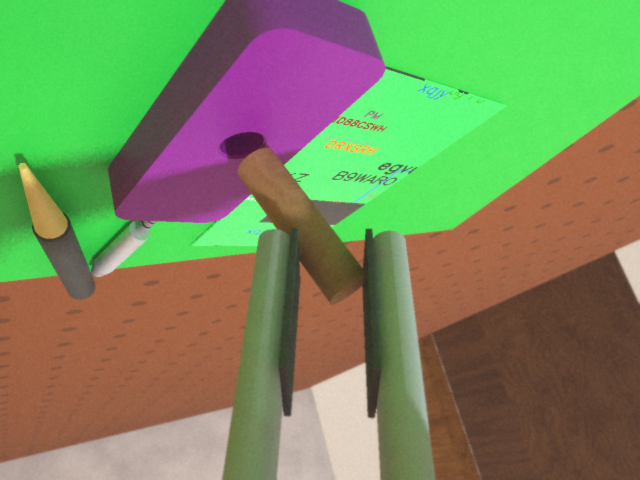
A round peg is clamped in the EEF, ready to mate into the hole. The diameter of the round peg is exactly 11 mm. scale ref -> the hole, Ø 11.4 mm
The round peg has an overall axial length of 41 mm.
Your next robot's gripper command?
Tilt the round peg's tail end 19.1 degrees left and 3.4 degrees farther from the camera, pivoting on its leading end. Shift the round peg 2.1 mm left and 2.8 mm closer to the camera. Then slide it straight in.
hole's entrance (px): (242, 146)
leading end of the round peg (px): (255, 163)
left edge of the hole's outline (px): (220, 151)
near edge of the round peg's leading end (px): (252, 152)
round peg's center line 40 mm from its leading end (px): (346, 285)
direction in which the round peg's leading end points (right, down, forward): [-0.57, -0.76, 0.32]
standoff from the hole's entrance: 4.2 mm
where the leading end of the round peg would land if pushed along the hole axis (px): (252, 149)
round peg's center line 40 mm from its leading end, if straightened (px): (294, 311)
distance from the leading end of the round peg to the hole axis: 3.5 mm
